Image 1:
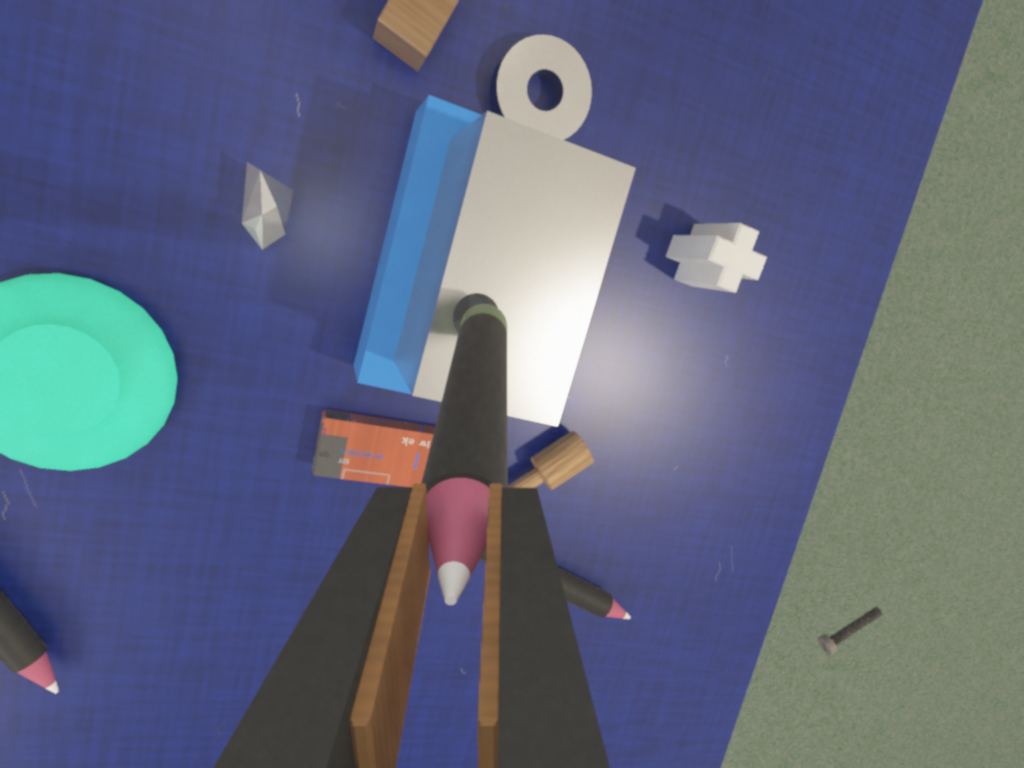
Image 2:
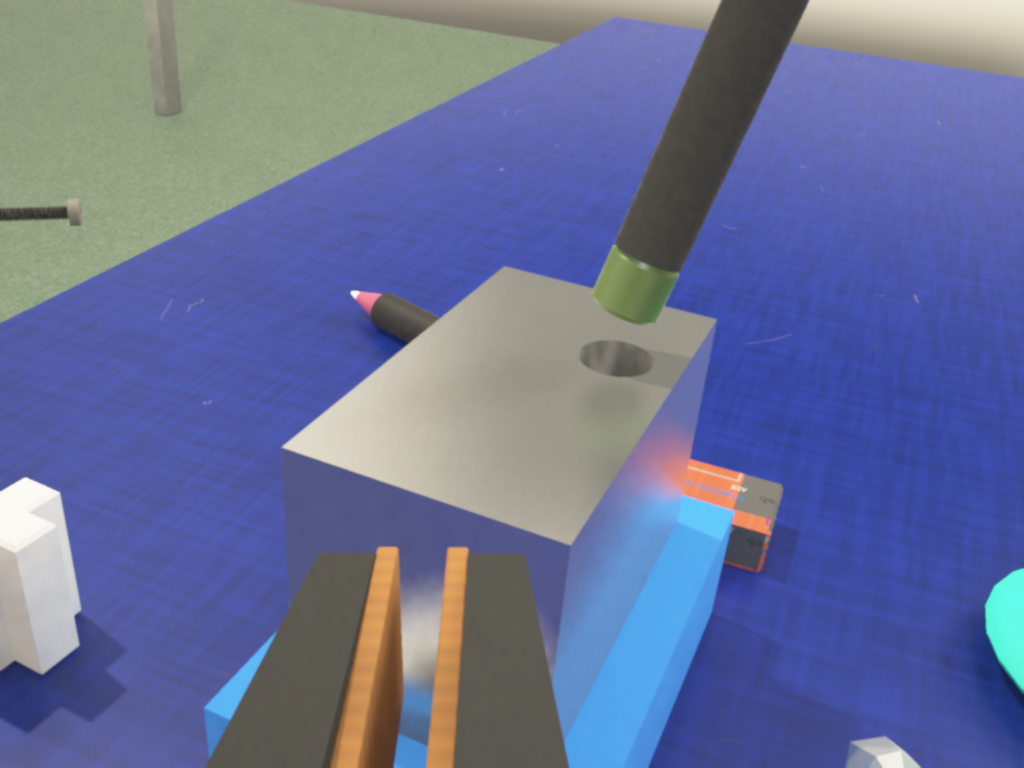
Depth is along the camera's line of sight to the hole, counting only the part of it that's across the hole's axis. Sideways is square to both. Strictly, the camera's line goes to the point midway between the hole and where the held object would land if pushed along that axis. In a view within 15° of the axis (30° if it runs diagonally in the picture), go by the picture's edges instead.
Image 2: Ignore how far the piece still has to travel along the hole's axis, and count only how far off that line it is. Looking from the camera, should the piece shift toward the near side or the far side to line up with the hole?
Near side
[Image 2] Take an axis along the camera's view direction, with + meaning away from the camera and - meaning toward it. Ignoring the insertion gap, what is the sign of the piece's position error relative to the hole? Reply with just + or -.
+
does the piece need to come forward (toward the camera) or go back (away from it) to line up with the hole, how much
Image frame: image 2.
forward, 1.1 mm
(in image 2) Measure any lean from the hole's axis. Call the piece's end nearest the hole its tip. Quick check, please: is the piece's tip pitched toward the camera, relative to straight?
Yes
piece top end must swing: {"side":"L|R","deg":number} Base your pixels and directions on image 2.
{"side":"L","deg":16}
